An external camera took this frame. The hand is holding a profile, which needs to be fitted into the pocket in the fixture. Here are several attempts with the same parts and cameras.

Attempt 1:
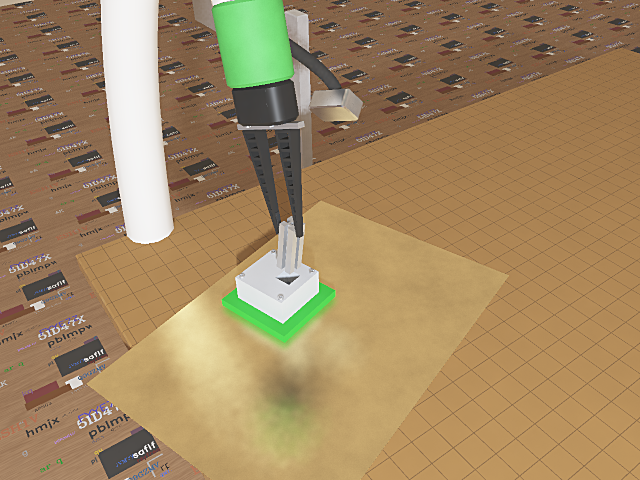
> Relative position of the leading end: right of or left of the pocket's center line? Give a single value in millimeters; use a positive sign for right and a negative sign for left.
1.7
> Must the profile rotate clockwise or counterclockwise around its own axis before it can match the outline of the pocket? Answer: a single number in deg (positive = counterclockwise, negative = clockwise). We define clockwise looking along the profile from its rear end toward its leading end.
0
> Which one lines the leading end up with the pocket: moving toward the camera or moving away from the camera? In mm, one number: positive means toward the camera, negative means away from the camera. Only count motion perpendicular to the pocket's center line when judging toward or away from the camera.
4.3
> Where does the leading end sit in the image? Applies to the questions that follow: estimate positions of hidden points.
(288, 266)
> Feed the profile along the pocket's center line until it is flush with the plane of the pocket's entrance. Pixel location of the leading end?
(289, 274)
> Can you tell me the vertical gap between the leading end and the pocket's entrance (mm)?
11.6

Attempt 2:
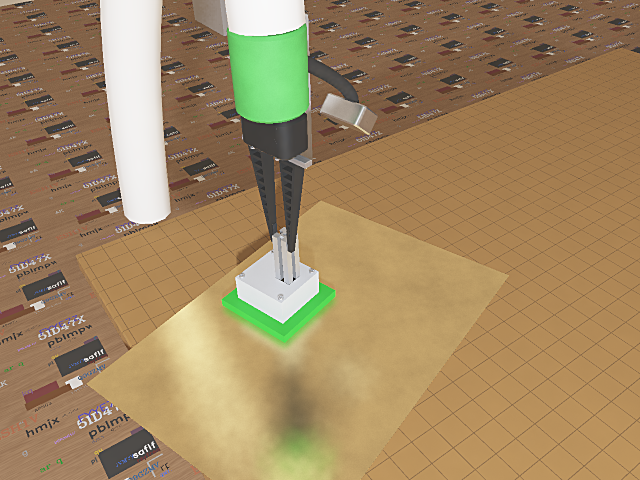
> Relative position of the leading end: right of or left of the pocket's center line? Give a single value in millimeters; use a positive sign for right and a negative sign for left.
0.1
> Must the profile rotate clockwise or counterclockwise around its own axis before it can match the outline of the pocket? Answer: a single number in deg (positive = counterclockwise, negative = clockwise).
0
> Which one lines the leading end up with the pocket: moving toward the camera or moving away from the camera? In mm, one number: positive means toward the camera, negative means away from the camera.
-0.1
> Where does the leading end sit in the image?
(288, 276)
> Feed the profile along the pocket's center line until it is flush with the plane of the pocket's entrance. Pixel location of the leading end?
(288, 276)
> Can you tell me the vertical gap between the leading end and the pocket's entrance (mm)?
0.2

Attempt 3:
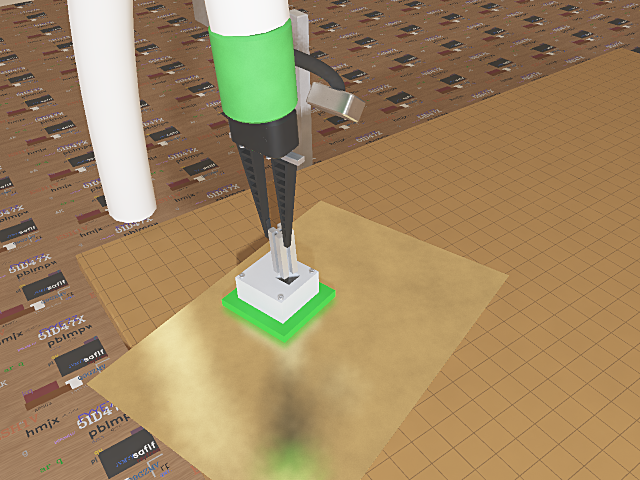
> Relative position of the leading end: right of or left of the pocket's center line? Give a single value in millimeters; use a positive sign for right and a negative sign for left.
-2.1
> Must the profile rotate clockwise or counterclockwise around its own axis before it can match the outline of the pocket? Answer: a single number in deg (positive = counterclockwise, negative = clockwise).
12
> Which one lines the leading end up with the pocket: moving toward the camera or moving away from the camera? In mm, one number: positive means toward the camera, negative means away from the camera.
-1.0
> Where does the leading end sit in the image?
(285, 270)
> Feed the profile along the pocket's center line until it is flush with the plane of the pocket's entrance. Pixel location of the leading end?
(286, 277)
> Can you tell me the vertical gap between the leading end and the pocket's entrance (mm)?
10.1
